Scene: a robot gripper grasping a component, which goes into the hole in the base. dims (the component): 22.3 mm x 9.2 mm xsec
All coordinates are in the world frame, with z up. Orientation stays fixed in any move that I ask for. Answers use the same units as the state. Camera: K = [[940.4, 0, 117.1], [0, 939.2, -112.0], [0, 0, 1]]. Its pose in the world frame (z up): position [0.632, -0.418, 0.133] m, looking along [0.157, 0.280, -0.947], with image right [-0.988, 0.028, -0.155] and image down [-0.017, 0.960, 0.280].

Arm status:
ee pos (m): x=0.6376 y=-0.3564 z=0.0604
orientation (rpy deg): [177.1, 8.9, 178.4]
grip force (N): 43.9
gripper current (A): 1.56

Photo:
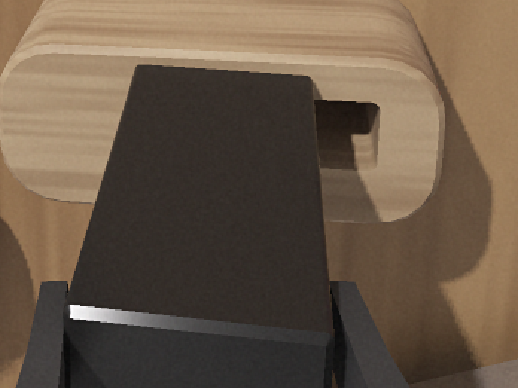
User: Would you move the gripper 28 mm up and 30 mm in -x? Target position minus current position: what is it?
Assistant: x=-0.0300 y=0.0000 z=0.0280
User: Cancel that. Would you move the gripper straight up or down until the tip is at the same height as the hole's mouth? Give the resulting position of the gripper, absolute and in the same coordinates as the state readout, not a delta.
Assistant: x=0.6376 y=-0.3564 z=0.0602
